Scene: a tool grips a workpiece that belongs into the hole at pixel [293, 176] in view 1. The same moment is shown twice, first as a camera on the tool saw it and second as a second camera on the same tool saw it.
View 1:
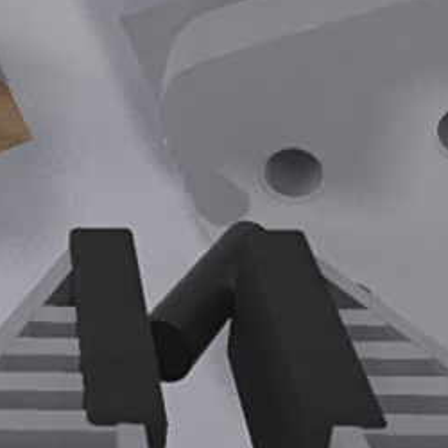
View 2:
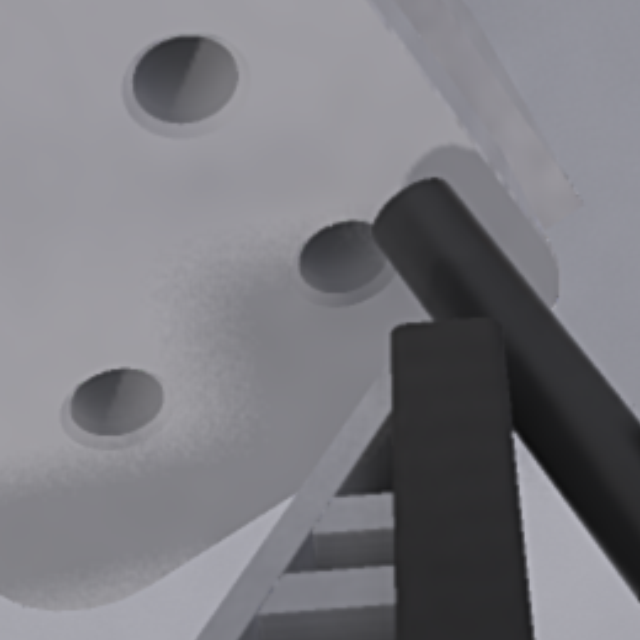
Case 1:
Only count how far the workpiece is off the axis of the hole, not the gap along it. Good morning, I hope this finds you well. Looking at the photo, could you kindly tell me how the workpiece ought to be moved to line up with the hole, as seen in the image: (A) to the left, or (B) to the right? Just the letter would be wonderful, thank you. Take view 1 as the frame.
B
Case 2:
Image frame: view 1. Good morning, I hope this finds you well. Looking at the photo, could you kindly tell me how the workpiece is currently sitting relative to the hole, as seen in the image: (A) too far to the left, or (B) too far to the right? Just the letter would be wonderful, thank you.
A
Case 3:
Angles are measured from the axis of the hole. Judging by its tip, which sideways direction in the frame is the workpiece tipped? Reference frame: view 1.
Right
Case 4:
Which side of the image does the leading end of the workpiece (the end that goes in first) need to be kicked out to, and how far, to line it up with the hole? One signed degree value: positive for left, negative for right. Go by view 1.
15°
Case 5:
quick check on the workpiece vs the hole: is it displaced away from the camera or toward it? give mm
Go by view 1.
away from the camera, 7.1 mm
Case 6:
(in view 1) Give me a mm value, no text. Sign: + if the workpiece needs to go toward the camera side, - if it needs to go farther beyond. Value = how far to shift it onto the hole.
7.1
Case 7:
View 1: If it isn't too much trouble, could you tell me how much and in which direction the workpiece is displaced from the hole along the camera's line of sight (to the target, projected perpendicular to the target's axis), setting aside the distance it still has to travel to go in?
7.1 mm away from the camera
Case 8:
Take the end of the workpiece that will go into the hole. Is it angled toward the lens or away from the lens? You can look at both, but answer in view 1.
Away from the lens
